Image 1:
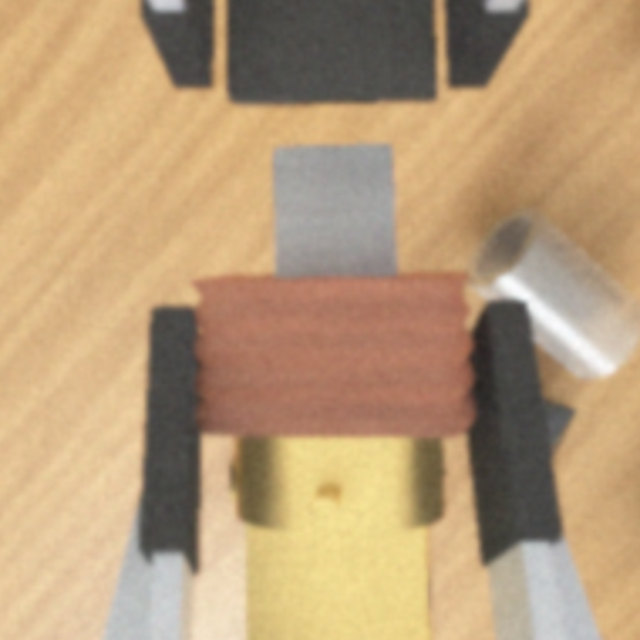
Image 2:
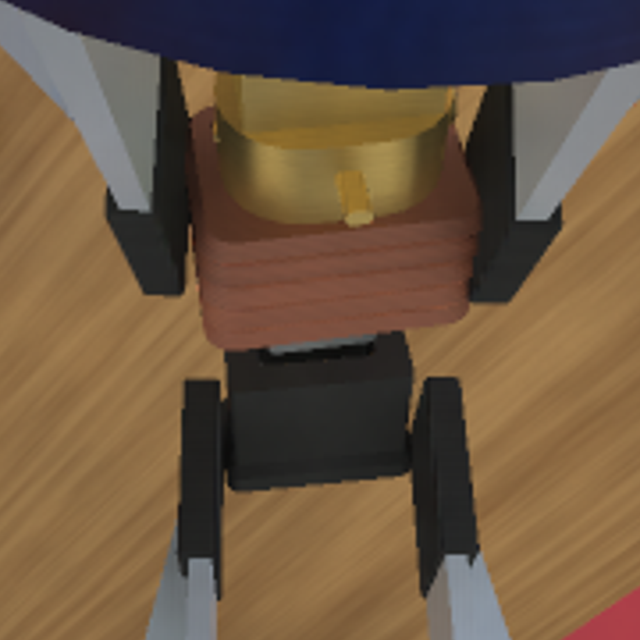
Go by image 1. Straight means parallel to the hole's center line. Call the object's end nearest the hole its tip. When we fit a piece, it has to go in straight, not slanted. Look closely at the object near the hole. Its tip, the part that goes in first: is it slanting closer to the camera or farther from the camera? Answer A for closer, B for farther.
B
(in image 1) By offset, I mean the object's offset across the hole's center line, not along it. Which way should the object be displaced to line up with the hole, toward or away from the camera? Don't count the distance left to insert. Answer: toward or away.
away
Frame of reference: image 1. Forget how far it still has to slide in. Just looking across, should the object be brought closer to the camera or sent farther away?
farther away
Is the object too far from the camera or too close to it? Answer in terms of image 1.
Too close to the camera, by 4.0 mm.
